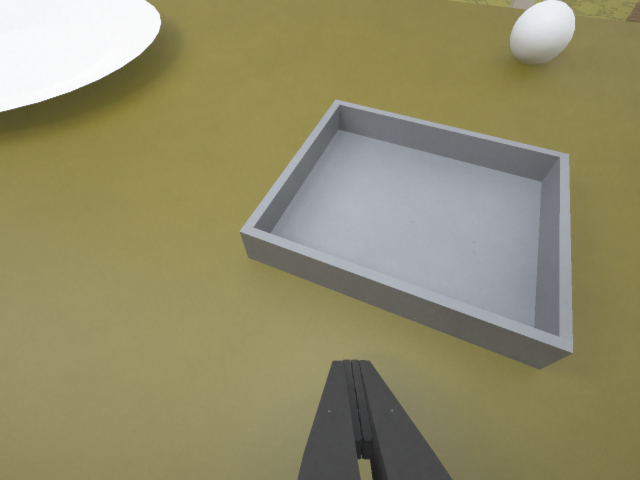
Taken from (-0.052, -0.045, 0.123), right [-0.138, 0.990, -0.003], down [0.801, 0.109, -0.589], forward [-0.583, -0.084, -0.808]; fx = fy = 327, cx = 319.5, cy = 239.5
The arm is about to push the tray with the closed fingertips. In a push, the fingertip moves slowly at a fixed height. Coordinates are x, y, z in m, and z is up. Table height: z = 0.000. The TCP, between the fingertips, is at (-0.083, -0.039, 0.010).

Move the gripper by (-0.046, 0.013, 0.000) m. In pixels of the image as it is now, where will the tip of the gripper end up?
(391, 257)

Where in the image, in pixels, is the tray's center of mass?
(412, 209)

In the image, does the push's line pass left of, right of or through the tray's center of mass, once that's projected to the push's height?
Through it

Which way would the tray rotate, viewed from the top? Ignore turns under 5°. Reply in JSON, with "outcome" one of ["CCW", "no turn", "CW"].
{"outcome": "no turn"}

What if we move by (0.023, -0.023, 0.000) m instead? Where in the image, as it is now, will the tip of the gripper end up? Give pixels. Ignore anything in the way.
(265, 433)
